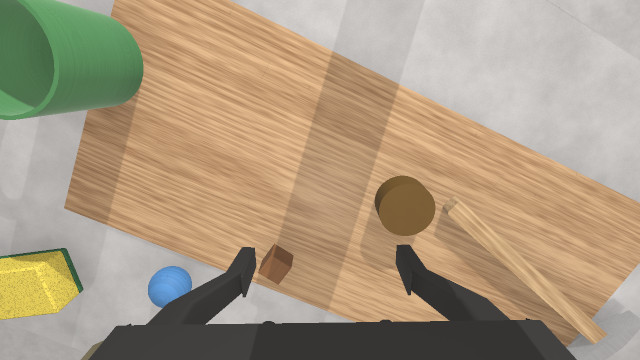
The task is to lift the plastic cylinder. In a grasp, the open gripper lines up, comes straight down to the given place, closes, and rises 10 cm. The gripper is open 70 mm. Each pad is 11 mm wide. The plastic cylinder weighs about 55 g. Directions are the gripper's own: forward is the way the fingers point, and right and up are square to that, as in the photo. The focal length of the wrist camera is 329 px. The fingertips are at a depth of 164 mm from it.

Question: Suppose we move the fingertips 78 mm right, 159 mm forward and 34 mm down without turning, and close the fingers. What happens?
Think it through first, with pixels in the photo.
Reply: Open fingertips: (368, 202) and (439, 200)
Their height above the table: 14 mm
Way in: clear.
The fingers overlap it by 13 mm from their tips.
Width at the pads: 53 mm
Once gripped, the pads press on it head-on.
Weight: about 55 g
Center of mass: (403, 205), 5 mm horizontally from the middle of where it's gripped
The pads can hold that.
Answer: It's held firmly, and lifts cleanly.

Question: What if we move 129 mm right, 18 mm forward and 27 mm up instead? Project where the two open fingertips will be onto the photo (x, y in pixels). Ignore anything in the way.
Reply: (503, 189) and (637, 187)

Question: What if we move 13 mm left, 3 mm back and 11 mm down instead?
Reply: (231, 279) and (370, 277)

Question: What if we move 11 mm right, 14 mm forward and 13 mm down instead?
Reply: (281, 264) and (408, 262)

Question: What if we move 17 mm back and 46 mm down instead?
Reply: (256, 356) and (398, 355)
